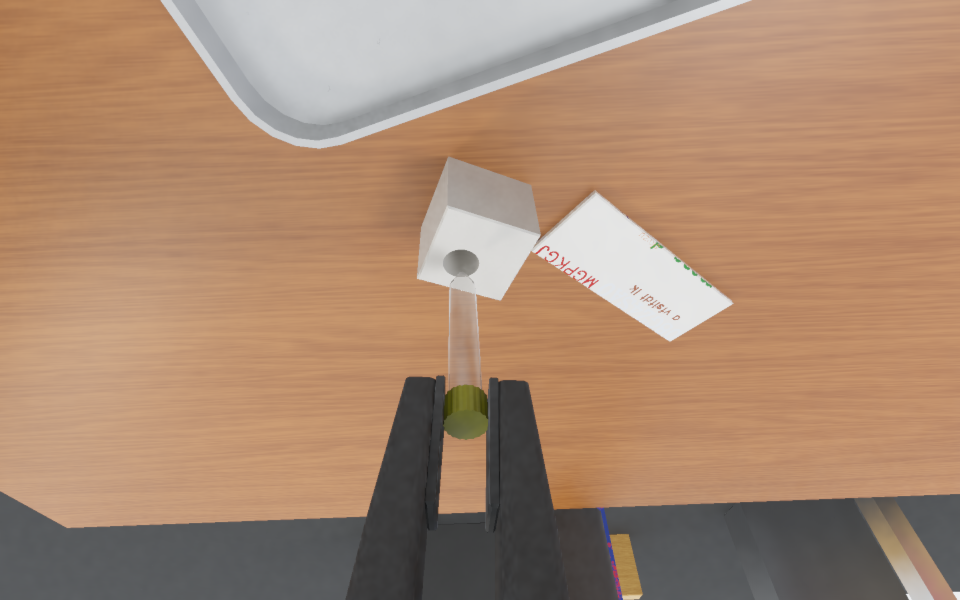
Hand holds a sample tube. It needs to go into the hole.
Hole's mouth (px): (461, 263)
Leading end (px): (462, 274)
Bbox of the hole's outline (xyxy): [442, 249, 479, 277]
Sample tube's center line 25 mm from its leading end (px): (463, 323)
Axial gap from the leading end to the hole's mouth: 6 mm
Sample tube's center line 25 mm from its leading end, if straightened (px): (462, 333)

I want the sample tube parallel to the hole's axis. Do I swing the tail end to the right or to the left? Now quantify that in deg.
1° left

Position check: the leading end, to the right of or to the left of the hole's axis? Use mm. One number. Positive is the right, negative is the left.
0

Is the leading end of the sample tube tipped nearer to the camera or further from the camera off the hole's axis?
Further

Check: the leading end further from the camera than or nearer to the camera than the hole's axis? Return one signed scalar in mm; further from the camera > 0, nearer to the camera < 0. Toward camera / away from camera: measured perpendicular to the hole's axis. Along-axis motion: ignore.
-1

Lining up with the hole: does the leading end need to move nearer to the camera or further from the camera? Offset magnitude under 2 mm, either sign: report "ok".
ok
